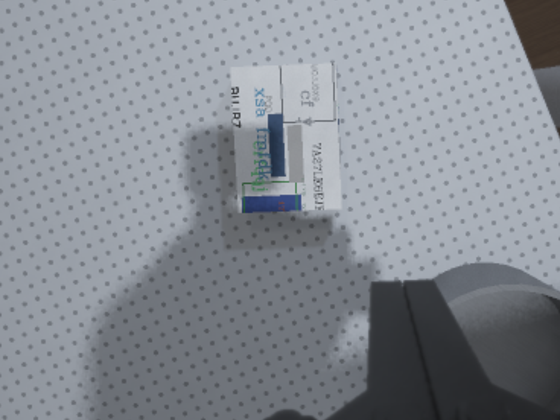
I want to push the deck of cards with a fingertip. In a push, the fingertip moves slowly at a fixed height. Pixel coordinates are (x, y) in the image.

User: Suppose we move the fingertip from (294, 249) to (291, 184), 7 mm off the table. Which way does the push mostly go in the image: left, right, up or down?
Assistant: up

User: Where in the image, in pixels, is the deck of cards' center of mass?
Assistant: (288, 137)

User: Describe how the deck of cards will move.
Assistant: It slides along with almost no turn.
